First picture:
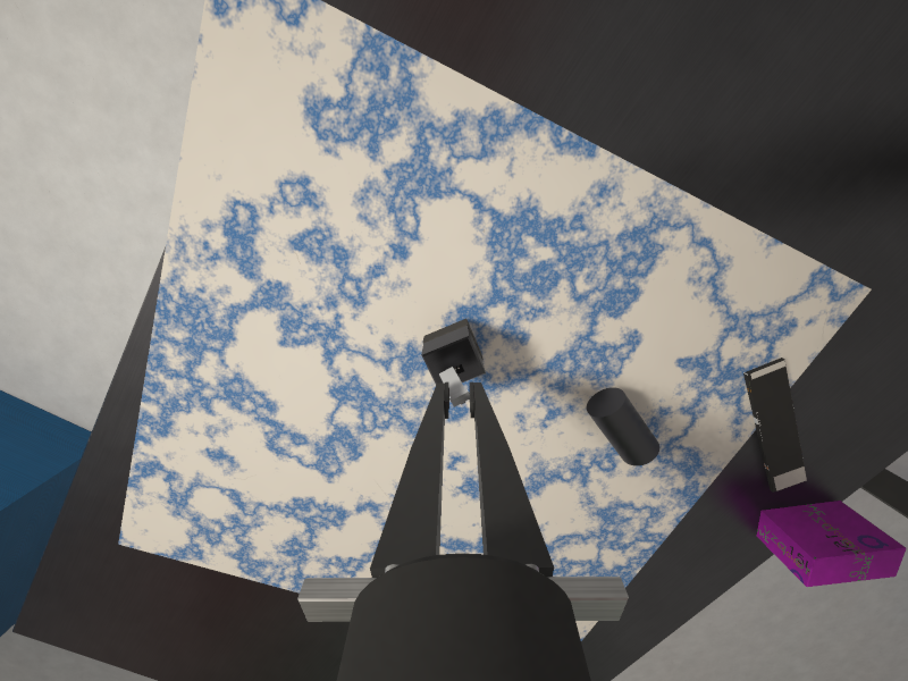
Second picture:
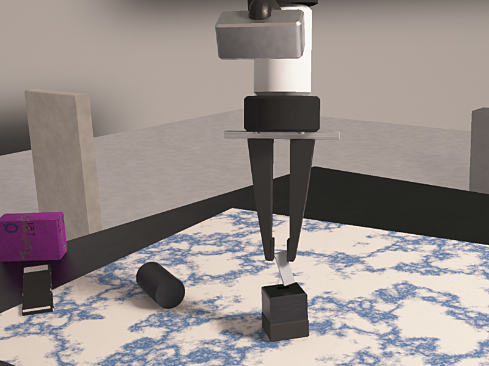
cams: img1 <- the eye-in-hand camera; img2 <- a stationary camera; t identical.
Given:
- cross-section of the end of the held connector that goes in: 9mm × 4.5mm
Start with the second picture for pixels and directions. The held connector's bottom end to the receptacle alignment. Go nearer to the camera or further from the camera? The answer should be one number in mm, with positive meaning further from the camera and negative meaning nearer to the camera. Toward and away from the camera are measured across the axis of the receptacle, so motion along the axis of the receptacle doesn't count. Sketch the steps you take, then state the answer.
The second picture: tip at [289, 284], receptacle at [283, 287]
The first picture: tip at [447, 372], receptacle at [455, 370]
Let g be the gap along the axis, d the offset away from the second picture's camera, and s the offset to the right in the second picture
s ≈ 5.0 mm
In the second picture it looks 2.9 mm out along the axis: 0.92 g + 0.38 d = 2.9
In the first picture it looks 0.9 mm out along the axis: 0.41 g + 0.91 d + 0.08 s = 0.9
Solving: g = 3.6 mm, d = -1.1 mm
Answer: 1.1

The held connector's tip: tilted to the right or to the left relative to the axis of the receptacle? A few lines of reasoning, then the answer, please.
Tip at [289, 284]
20 mm back along its center line: [282, 260]
If it were straight, that would be at [288, 260]
The difference has a component of 6.6 px to the left
At about 1.27 px/mm, that's 6.6 / 1.27 = 5.2 mm
Its back end leans asin(5.2 / 20) = 15° that way, so its tip points to the right
Answer: right

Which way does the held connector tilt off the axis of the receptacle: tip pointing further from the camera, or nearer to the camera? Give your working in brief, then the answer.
If it were straight, the held connector would be seen about 68° from end-on
It's seen about 79° from end-on
Its back end leans 79 - 68 = 11° further from the camera, so its tip points nearer to the camera
Answer: nearer

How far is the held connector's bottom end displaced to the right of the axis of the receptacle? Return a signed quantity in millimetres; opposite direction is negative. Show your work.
Tip at [289, 284], receptacle at [283, 287]
Gap along the axis ≈ 3.6 mm
Pushed straight in, it lands at [289, 288]
Its miss has a component of 6.3 px to the right
Scale that way ≈ 1.26 px/mm
Offset = 6.3 / 1.26 = 5.0 mm
Answer: 5.0

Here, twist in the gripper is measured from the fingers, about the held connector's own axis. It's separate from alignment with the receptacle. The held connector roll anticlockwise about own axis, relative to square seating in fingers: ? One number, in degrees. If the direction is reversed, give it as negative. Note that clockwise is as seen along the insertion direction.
21
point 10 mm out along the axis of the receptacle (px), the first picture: [456, 378]
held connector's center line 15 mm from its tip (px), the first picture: [454, 387]
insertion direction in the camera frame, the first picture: [-0.02, -0.33, 0.94]
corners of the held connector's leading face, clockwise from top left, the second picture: [283, 285], [293, 281], [295, 282], [284, 286]
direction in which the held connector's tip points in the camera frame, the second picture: [0.29, 0.95, 0.05]
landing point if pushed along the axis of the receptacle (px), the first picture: [447, 370]
